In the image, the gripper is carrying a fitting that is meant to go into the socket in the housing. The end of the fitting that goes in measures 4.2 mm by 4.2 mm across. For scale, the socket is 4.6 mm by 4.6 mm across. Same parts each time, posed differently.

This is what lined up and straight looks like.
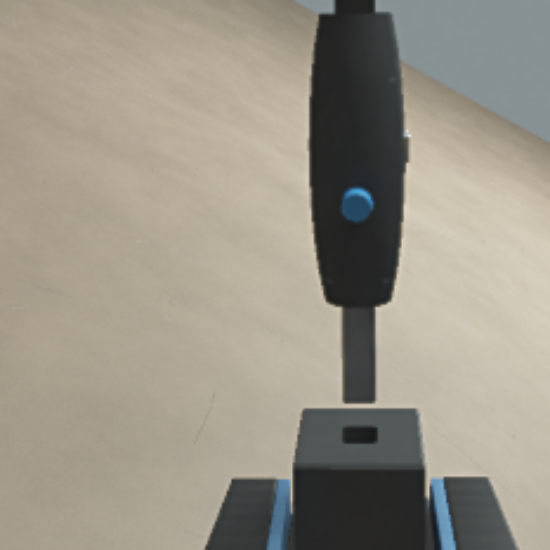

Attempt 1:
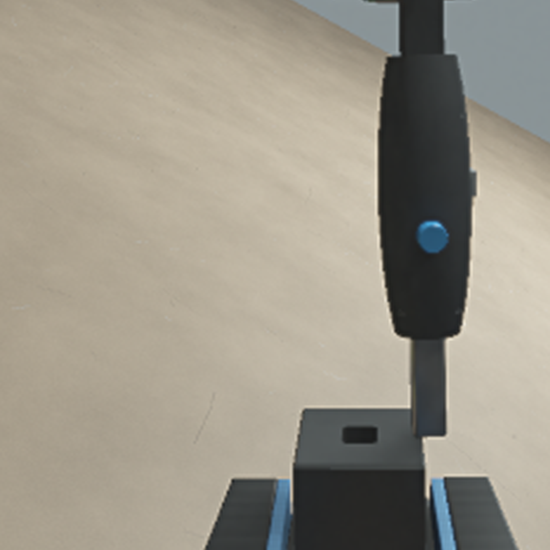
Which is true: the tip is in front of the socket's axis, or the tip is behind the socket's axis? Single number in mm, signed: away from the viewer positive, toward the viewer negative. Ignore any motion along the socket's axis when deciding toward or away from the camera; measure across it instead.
1

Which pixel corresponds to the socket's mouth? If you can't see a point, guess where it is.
[359, 434]

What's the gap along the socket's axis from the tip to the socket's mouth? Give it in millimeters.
0 mm

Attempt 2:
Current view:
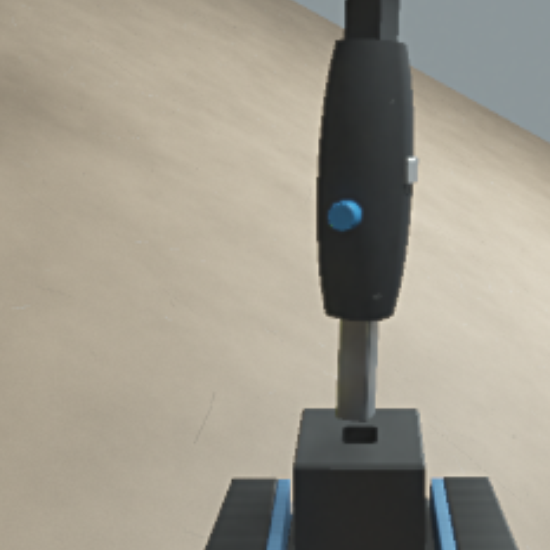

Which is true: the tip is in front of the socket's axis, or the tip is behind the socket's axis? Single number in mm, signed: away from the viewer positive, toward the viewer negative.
1

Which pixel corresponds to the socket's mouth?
[359, 434]

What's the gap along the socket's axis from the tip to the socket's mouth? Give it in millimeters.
2 mm

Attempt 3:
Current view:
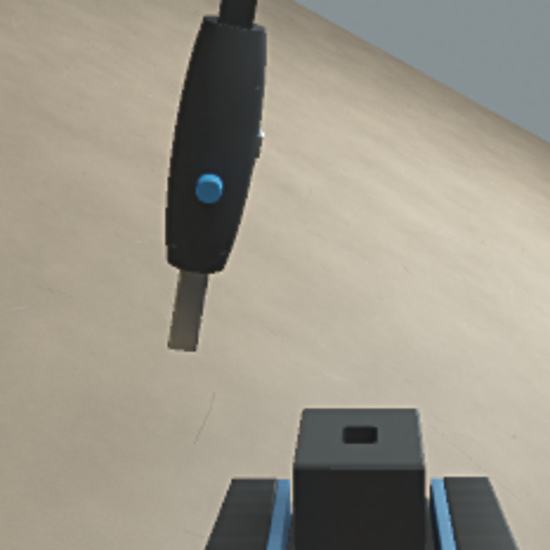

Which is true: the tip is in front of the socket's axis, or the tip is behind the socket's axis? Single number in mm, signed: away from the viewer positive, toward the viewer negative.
21

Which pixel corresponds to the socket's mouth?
[359, 434]

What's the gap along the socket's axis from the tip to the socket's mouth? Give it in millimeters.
5 mm

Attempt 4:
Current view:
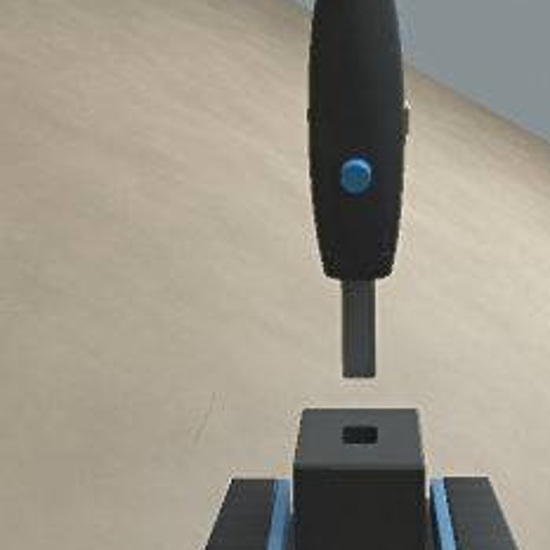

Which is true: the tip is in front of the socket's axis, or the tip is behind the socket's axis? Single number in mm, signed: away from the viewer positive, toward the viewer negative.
0

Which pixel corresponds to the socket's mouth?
[359, 434]

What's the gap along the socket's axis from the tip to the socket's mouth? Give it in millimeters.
9 mm

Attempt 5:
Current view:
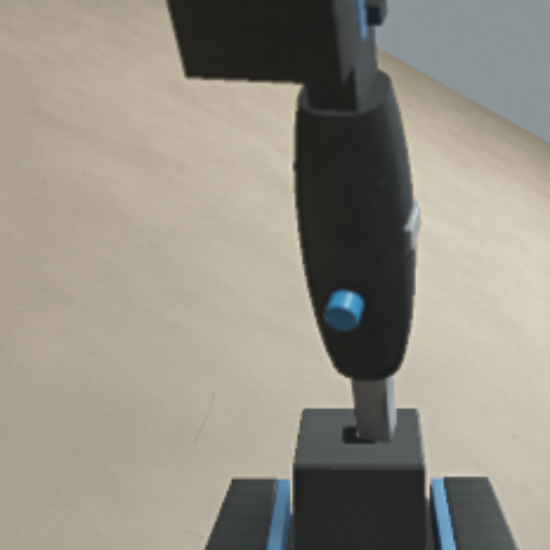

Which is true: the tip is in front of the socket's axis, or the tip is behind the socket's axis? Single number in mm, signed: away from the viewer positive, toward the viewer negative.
-4

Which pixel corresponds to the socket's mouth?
[359, 434]

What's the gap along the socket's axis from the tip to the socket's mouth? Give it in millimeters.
3 mm

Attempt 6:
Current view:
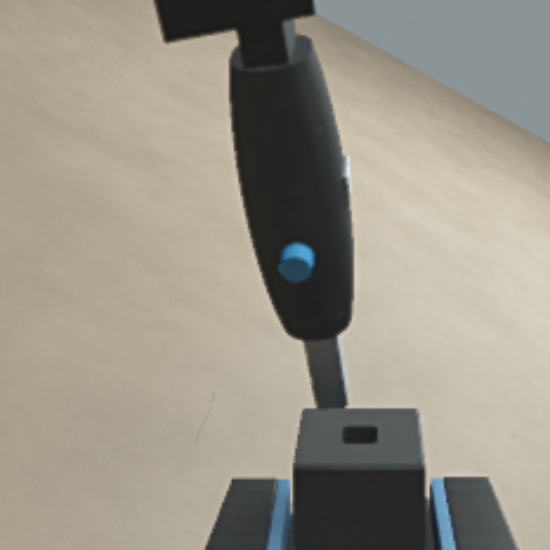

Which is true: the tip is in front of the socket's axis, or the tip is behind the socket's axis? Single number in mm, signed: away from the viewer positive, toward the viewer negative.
1

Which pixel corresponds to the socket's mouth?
[359, 434]

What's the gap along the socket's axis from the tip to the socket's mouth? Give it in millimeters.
5 mm

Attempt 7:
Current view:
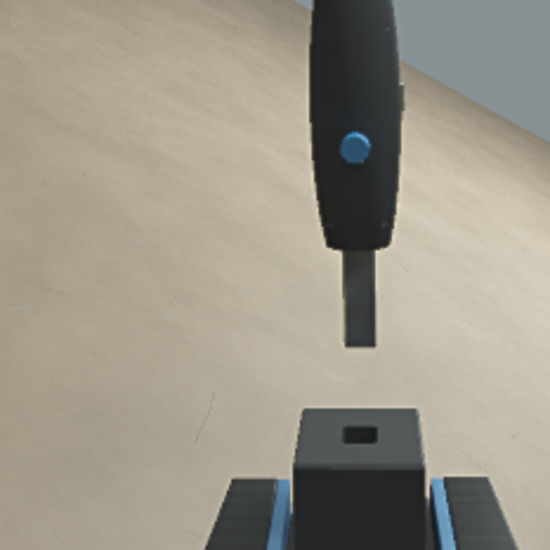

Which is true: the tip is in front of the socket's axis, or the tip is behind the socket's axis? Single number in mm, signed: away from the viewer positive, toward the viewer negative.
6

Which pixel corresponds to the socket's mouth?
[359, 434]

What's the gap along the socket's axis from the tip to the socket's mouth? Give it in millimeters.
10 mm
